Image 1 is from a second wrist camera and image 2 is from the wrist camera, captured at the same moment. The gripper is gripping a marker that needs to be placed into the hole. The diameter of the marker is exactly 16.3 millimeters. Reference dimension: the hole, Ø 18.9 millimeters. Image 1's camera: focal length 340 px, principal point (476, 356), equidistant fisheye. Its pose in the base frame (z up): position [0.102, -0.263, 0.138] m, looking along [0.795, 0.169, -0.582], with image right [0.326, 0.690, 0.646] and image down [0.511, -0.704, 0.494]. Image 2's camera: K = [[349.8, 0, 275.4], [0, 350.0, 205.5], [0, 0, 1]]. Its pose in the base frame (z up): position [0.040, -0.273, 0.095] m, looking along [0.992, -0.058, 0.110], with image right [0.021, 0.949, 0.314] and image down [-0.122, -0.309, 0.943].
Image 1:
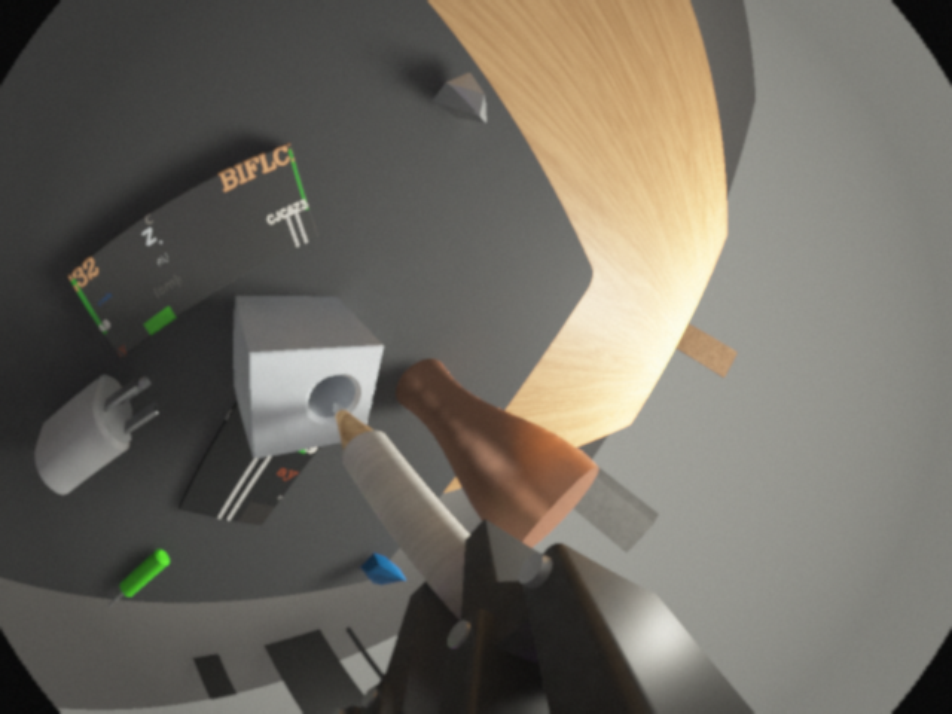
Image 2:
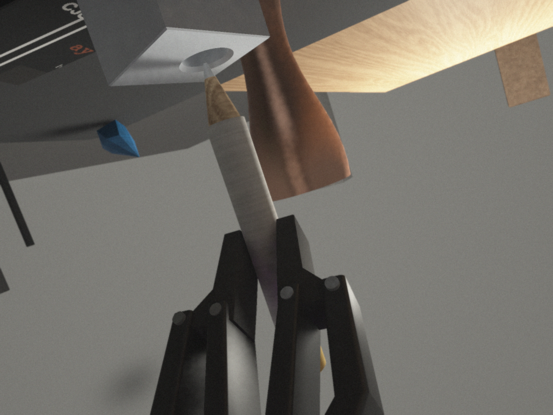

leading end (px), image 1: (335, 404)
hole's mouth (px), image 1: (333, 399)
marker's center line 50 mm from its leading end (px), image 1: (409, 510)
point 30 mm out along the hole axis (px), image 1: (372, 457)
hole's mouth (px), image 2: (206, 60)
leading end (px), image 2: (205, 63)
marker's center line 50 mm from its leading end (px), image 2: (245, 182)
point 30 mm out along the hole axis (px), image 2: (231, 134)
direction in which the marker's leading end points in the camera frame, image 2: [-0.31, -0.94, -0.11]
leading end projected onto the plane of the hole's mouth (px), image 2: (204, 63)
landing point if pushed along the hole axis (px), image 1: (334, 404)
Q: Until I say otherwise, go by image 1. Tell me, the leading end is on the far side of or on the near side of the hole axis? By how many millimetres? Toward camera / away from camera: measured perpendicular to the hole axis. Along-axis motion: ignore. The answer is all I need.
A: far side, 2.2 mm
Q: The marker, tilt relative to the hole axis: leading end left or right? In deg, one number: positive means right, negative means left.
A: 0
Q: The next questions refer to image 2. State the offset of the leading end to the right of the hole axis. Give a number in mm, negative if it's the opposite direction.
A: -1.0
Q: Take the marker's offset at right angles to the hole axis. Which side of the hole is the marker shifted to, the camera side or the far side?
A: The far side, 2.0 mm.
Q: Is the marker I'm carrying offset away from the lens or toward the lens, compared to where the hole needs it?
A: It's offset away from the lens.
